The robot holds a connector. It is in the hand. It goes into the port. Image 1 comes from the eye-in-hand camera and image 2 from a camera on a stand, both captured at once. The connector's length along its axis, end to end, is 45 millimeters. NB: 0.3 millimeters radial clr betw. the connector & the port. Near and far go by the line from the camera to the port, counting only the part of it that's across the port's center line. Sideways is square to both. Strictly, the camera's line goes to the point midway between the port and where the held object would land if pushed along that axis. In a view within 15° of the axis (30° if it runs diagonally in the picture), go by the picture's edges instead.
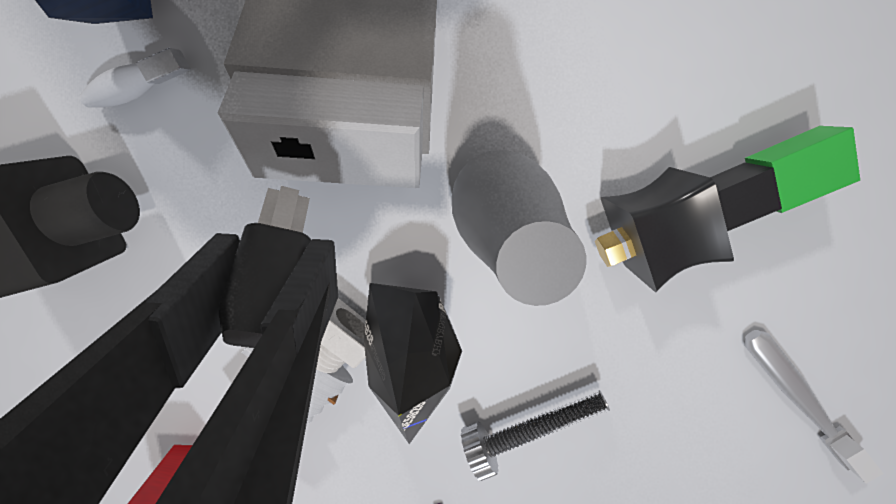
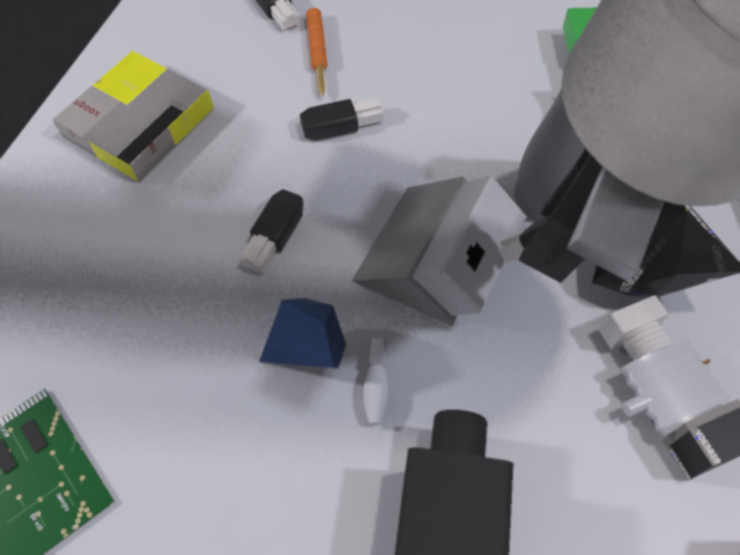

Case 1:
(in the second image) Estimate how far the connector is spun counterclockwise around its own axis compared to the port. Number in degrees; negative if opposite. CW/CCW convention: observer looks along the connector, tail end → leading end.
-20.8
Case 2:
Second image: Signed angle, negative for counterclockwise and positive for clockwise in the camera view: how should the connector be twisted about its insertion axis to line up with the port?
-20.8°
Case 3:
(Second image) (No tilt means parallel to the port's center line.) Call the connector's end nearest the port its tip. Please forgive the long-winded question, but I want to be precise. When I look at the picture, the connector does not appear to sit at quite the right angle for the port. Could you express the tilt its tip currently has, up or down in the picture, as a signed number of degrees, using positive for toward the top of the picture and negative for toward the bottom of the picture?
-8.2°
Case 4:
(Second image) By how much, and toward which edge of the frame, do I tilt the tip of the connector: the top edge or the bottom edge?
8.2° toward the top edge
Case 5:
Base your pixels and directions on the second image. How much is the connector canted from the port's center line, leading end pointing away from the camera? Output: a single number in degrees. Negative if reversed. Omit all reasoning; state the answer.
+2.6
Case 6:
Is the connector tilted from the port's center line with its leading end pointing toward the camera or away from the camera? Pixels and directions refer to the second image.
Away
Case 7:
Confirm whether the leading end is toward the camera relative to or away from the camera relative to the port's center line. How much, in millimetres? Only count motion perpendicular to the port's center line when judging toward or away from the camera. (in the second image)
Away, 2.0 mm
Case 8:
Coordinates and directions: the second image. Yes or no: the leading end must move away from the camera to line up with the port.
No
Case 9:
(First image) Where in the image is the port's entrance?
[293, 150]
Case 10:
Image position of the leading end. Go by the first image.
[288, 199]
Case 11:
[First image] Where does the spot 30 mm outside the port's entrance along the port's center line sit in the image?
[270, 232]
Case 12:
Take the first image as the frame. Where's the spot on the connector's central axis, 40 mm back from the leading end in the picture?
[257, 322]
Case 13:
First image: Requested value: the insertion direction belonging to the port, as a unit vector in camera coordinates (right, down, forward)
[0.03, -0.88, 0.47]
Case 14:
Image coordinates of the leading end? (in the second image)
[509, 250]
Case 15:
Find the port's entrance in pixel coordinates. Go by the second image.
[475, 256]
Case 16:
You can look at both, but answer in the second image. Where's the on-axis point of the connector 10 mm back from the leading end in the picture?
[525, 243]
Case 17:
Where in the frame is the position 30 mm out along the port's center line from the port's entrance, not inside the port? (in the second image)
[528, 248]
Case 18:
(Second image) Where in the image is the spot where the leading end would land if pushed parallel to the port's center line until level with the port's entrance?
[478, 255]
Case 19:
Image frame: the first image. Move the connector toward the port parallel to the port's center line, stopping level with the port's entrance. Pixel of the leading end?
[300, 153]
